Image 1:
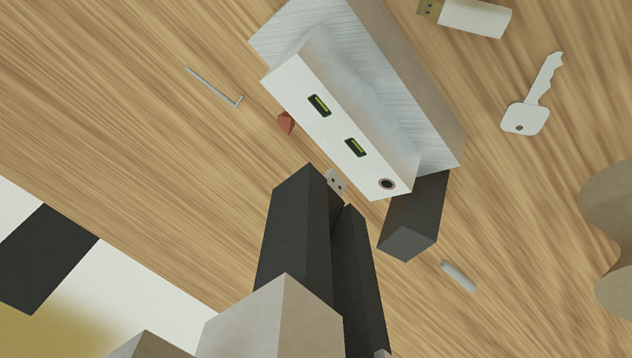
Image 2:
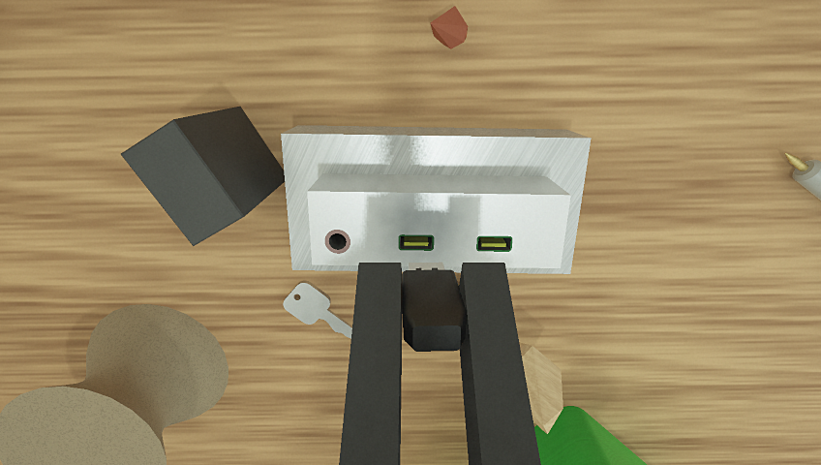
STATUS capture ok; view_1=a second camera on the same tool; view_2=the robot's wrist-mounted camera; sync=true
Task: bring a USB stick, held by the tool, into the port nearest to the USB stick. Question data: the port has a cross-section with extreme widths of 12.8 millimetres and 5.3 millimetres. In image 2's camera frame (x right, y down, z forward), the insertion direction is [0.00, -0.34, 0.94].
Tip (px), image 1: (337, 176)
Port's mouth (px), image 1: (355, 147)
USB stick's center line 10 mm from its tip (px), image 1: (330, 191)
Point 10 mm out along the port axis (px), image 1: (350, 160)
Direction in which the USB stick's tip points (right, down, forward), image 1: [0.38, -0.70, 0.60]
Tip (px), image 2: (425, 268)
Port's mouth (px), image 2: (416, 242)
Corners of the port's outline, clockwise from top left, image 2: (399, 236), (432, 236), (432, 249), (399, 248)
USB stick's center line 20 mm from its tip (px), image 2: (430, 296)
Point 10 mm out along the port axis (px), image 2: (416, 252)
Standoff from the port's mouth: 24.6 mm
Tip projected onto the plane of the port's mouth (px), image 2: (423, 242)
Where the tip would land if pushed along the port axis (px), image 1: (352, 144)
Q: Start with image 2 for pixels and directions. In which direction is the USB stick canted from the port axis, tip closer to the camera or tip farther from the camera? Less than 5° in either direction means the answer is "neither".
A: neither
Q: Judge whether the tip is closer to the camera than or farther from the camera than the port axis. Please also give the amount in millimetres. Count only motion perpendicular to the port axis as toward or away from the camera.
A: 0.0 mm
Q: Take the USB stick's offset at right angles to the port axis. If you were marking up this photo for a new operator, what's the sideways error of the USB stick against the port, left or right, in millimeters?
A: Right, 3.0 mm
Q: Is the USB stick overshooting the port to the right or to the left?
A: right
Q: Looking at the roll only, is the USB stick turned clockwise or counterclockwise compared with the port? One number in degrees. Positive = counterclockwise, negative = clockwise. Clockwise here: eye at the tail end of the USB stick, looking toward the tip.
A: 1
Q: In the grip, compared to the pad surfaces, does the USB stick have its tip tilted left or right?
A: Left
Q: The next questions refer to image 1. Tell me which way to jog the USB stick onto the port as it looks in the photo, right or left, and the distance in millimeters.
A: Right, 2.6 millimeters
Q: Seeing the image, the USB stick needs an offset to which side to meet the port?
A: The right
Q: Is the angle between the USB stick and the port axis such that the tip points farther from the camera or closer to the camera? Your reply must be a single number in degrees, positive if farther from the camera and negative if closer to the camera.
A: 1
